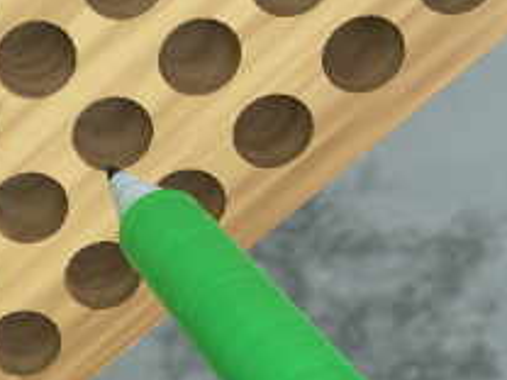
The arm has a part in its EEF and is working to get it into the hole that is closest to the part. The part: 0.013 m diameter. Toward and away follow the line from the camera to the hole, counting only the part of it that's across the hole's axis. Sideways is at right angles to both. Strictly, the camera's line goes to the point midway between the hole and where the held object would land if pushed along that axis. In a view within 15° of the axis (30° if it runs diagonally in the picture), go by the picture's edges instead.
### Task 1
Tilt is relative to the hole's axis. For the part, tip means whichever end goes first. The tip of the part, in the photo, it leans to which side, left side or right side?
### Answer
left
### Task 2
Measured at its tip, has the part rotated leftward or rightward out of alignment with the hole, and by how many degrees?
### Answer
Leftward, 8°
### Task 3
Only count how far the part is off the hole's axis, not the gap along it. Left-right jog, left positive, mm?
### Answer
-2.9 mm
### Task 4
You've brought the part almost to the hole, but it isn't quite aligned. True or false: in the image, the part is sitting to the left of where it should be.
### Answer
True
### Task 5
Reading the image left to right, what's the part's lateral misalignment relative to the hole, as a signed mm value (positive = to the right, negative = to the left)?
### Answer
-2.9 mm
